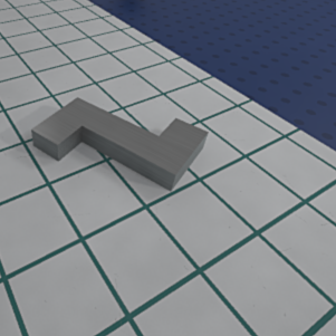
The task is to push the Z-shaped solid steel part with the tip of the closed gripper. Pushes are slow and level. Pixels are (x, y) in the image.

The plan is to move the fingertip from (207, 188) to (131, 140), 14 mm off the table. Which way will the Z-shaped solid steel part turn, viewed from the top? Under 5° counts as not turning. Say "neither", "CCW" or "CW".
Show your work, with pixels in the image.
In the image, it goes mostly left.
The center of mass is at (118, 139). Projected to the push's height, it's at (119, 135).
The push's line passes through the center of mass.
Pushing left, through the center of mass, slides it with almost no turn.
Answer: neither
